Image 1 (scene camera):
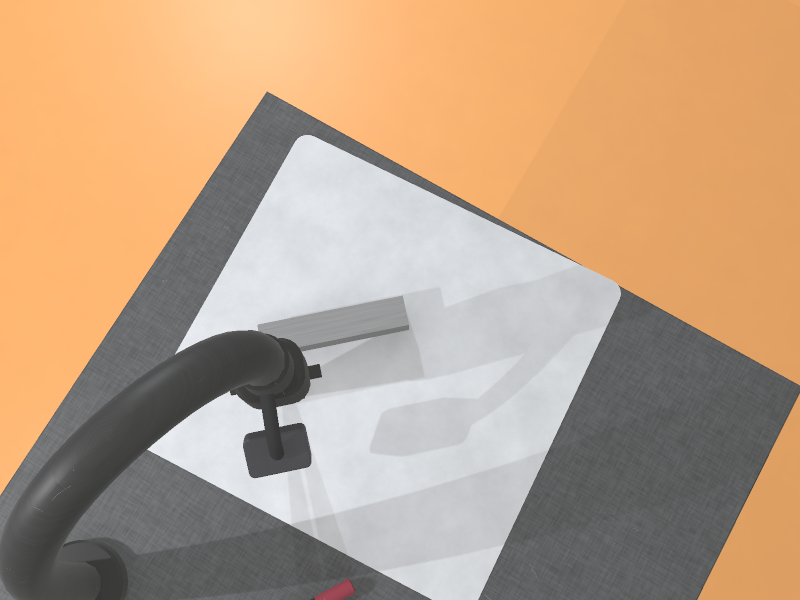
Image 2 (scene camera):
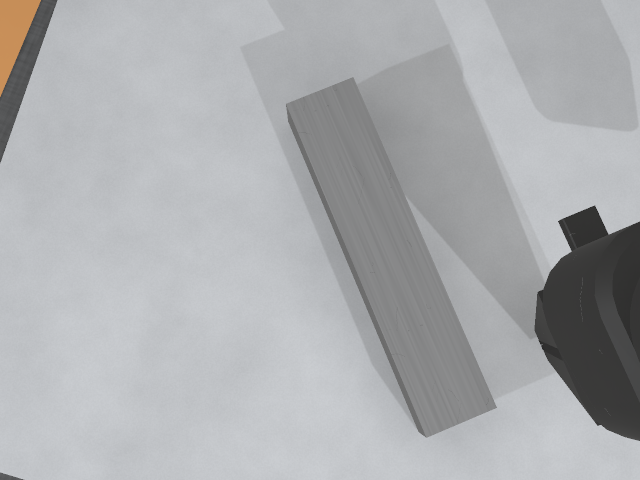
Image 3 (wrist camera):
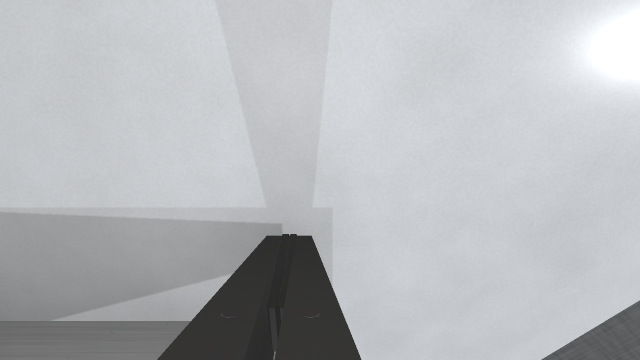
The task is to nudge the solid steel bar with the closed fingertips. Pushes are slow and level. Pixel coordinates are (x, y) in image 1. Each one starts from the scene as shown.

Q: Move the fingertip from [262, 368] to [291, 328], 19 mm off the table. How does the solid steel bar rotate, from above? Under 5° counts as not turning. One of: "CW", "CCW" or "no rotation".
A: CW

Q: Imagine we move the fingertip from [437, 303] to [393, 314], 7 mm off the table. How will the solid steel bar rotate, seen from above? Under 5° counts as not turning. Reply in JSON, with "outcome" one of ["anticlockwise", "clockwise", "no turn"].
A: {"outcome": "no turn"}

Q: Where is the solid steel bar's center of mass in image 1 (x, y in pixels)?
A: [334, 327]

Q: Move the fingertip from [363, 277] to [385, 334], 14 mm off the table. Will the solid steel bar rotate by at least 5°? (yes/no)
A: yes

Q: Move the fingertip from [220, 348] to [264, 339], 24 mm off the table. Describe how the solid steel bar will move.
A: It slides along with almost no turn.

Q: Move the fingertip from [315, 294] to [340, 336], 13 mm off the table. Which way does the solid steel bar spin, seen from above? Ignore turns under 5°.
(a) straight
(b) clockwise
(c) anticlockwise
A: a
